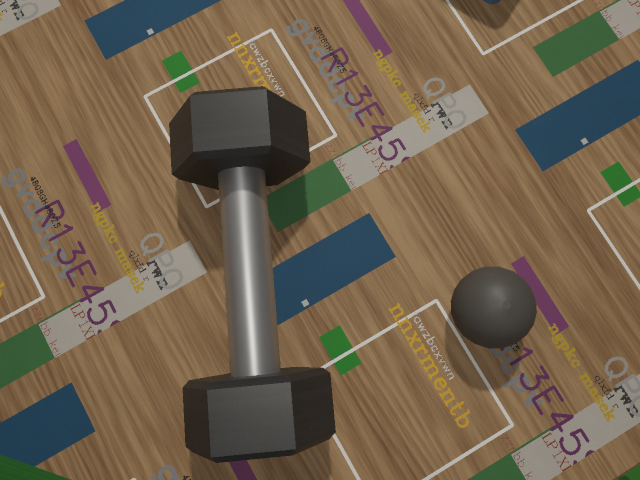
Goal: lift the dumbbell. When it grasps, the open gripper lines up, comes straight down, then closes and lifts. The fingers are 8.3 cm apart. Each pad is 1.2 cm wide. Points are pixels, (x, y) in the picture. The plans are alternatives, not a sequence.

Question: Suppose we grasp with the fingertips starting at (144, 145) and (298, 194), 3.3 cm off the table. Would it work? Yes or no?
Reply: No

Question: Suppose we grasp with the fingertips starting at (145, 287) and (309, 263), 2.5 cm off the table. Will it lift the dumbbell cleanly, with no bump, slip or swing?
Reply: Yes
